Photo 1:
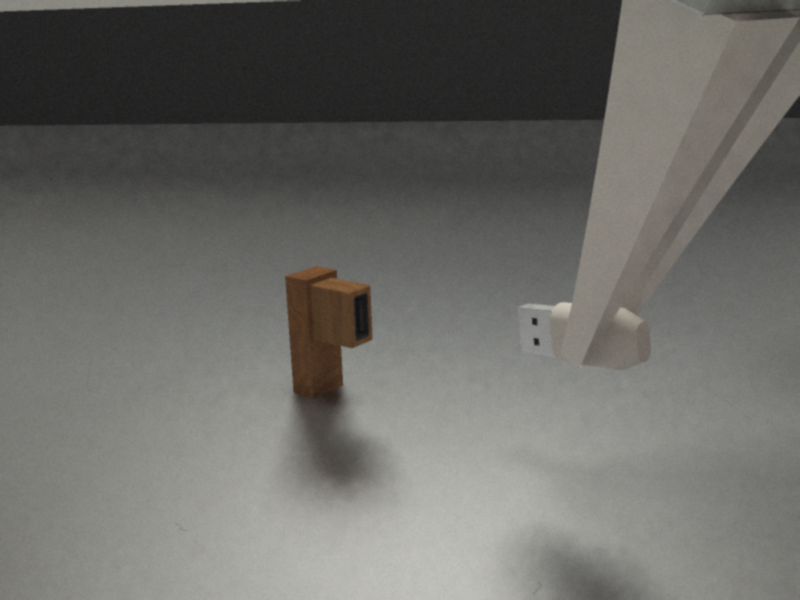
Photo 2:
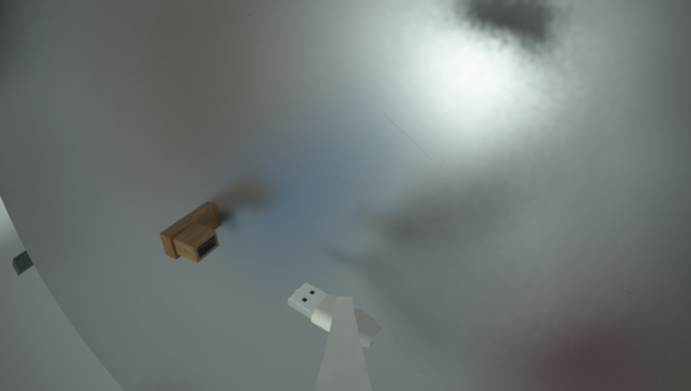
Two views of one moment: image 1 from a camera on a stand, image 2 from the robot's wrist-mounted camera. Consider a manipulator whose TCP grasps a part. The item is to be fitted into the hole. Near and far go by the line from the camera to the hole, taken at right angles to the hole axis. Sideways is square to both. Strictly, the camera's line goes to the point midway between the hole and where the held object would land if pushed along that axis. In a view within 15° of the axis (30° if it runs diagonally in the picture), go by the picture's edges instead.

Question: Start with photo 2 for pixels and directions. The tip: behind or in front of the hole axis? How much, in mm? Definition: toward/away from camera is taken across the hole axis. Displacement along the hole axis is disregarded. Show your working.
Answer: Photo 2: tip at (296, 293), hole at (207, 246)
Photo 1: tip at (524, 327), hole at (361, 316)
Let g be the gap along the axis, d the offset away from photo 2's camera, and s the offset downward in photo 2
s ≈ 5.8 mm
In photo 2 it looks 40.4 mm out along the axis: 0.76 g + 0.65 d - 0.01 s = 40.4
In photo 1 it looks 41.8 mm out along the axis: 0.77 g - 0.26 d - 0.58 s = 41.8
Solving: g = 57.1 mm, d = -4.5 mm
So: 4.5 mm in front

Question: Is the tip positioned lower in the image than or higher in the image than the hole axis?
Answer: Lower

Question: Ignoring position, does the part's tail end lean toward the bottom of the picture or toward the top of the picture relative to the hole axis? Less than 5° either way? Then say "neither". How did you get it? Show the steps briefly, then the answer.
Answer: Tip at (296, 293)
30 mm back along its center line: (359, 329)
If it were straight, that would be at (365, 315)
The difference has a component of 15.1 px toward the bottom of the picture
At about 2.57 px/mm, that's 15.1 / 2.57 = 5.9 mm
Its tail end leans asin(5.9 / 30) = 11° that way, so its tip points toward the top of the picture
So: Down
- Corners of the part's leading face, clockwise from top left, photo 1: (516, 306), (528, 303), (532, 347), (520, 352)
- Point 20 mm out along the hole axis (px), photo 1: (414, 328)
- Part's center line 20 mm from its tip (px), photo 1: (586, 335)
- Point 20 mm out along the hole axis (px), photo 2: (236, 257)
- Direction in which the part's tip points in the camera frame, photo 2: [-0.85, -0.37, 0.38]
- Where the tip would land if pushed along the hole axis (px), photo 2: (197, 255)
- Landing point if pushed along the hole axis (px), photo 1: (358, 294)

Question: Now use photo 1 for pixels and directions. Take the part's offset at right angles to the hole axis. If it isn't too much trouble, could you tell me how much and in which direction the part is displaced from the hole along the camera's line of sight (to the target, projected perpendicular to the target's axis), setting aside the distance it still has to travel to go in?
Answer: 3.4 mm toward the camera

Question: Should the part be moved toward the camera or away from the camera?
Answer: away from the camera
